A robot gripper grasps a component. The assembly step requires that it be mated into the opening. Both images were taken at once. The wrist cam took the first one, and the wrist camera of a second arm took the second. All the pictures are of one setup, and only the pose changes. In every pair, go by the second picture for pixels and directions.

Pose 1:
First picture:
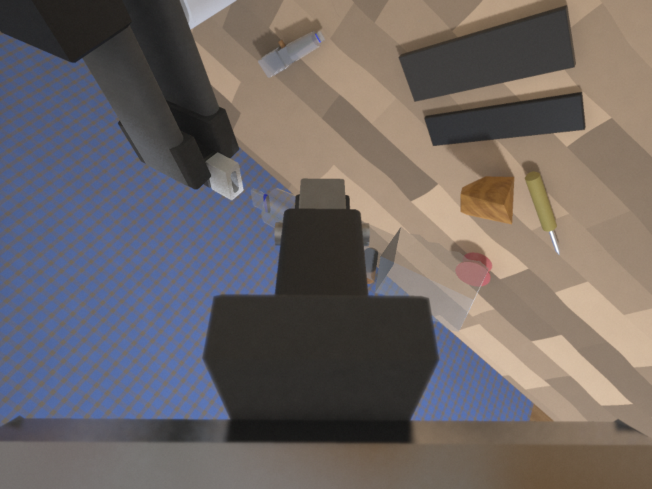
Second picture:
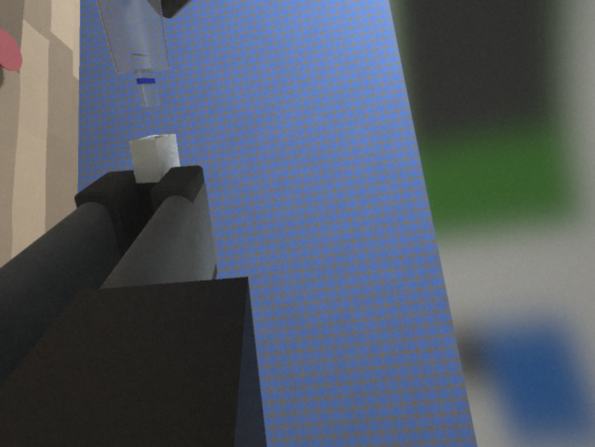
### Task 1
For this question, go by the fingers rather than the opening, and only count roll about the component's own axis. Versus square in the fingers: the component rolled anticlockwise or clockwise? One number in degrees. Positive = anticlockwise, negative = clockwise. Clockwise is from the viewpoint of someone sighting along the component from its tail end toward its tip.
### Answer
0
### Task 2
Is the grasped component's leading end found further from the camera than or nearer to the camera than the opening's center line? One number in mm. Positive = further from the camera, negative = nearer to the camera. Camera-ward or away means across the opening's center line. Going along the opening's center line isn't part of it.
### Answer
3.5
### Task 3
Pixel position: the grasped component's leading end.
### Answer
[151, 106]
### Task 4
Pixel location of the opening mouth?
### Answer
[153, 137]
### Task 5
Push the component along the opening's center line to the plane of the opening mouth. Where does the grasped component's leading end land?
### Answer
[156, 136]

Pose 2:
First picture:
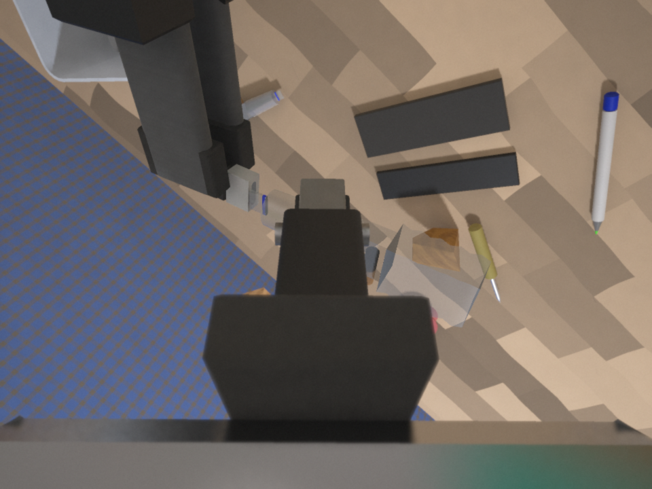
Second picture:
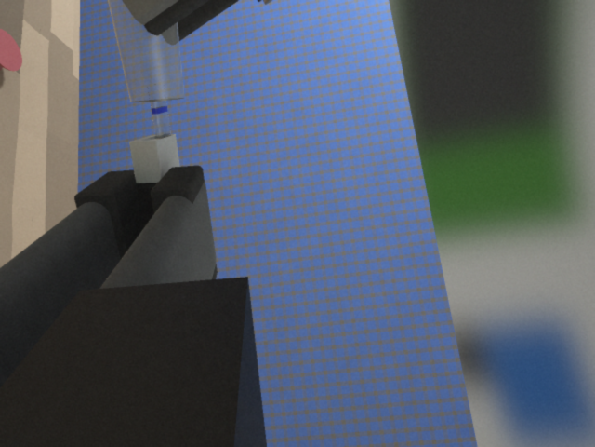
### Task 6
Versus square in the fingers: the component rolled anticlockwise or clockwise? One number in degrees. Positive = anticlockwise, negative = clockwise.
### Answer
-8
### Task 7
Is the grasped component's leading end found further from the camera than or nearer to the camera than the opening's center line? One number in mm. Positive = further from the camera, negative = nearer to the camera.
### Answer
0.3
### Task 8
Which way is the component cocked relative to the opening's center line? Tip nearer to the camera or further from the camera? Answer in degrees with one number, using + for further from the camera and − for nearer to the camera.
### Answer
1
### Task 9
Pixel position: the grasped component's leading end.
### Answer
[163, 135]
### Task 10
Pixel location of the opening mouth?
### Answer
[153, 137]
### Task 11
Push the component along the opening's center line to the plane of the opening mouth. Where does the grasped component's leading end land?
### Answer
[164, 136]
